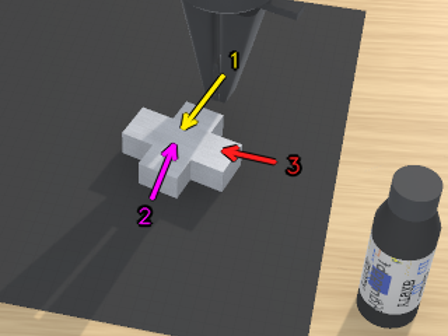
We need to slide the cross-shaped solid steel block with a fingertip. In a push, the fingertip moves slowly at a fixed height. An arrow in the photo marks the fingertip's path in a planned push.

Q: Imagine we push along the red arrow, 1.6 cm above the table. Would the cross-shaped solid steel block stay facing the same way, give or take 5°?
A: Yes.
